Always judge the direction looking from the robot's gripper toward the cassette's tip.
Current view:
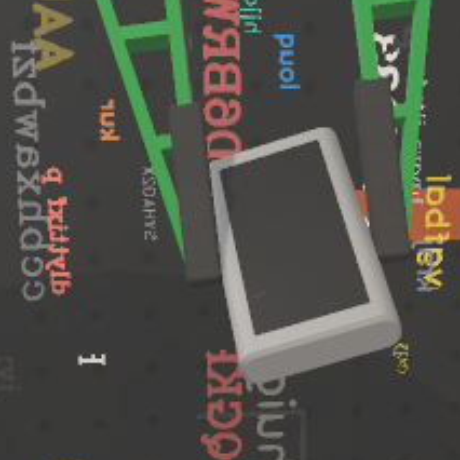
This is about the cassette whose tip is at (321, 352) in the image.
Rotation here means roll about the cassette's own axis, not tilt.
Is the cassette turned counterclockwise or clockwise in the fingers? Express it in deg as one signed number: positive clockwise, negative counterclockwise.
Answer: 9
